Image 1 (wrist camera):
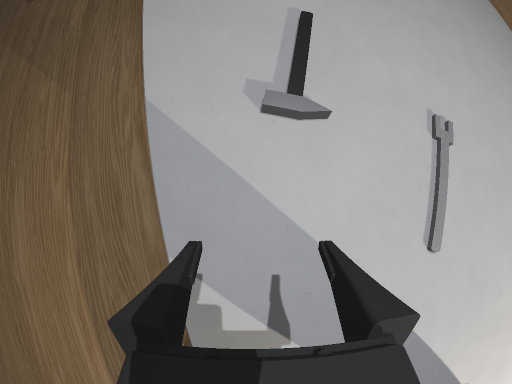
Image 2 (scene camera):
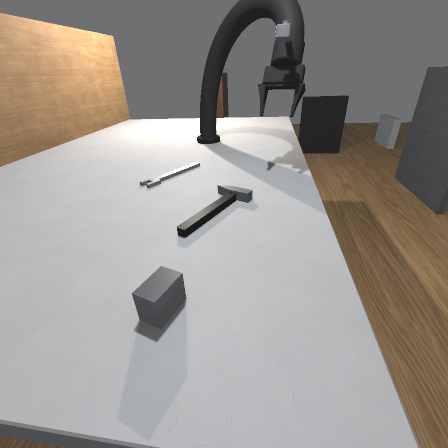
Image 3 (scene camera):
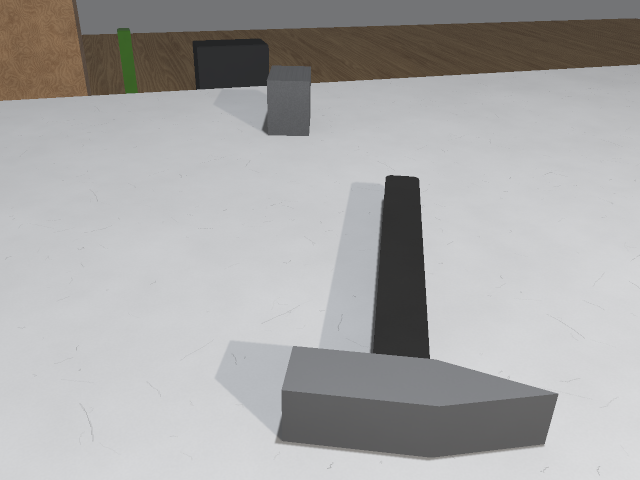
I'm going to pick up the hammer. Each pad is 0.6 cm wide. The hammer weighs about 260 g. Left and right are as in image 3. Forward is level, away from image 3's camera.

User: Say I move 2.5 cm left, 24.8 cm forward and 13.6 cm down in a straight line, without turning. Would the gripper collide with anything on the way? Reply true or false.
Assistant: false
